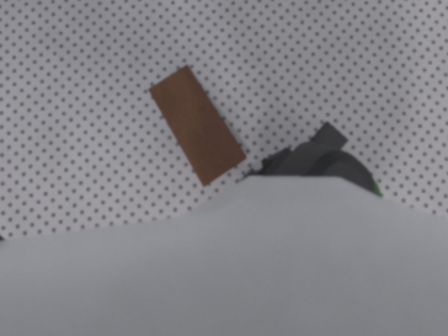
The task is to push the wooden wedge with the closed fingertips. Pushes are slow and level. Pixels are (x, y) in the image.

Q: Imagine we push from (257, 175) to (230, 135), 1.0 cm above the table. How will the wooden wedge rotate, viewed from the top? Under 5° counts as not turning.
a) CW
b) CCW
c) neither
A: b
